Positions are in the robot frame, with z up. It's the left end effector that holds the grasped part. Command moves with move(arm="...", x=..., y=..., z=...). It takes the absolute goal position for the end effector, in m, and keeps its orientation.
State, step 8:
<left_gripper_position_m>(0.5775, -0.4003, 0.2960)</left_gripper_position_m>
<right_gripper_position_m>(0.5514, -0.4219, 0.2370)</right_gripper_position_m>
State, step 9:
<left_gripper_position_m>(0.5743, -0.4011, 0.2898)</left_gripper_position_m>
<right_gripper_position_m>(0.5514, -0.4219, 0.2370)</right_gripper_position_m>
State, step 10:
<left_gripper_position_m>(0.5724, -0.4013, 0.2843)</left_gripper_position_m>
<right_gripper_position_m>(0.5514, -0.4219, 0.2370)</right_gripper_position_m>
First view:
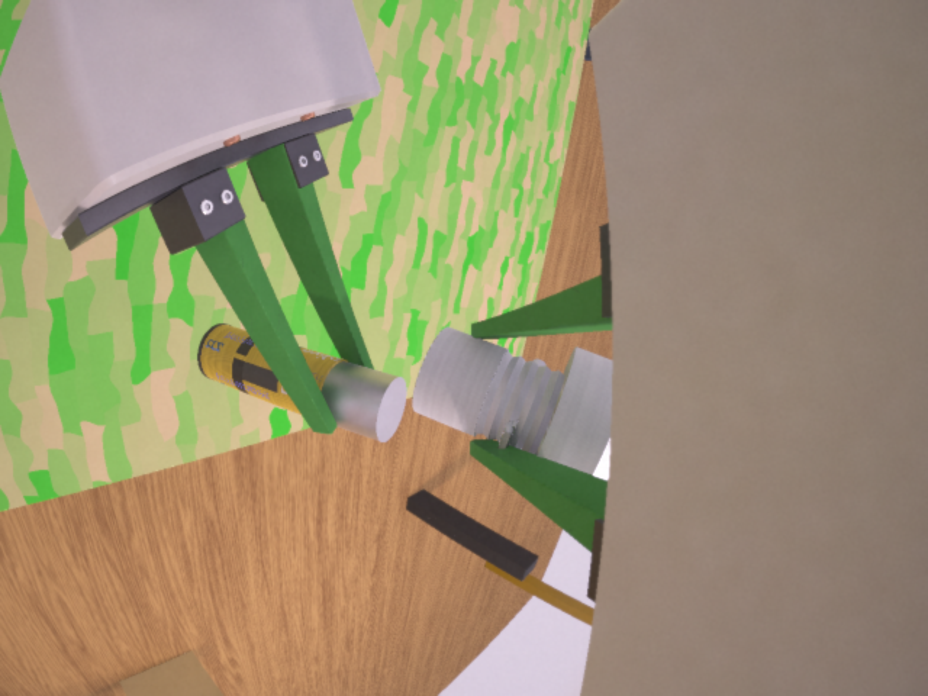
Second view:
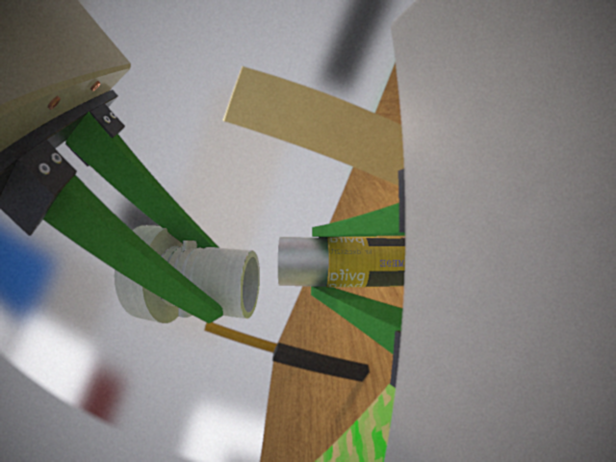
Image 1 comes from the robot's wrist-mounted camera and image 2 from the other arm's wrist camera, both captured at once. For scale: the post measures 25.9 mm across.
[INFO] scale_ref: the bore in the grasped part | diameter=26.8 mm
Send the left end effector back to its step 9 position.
move(arm="left", x=0.5743, y=-0.4011, z=0.2898)

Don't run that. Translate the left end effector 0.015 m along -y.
move(arm="left", x=0.5724, y=-0.4163, z=0.2843)
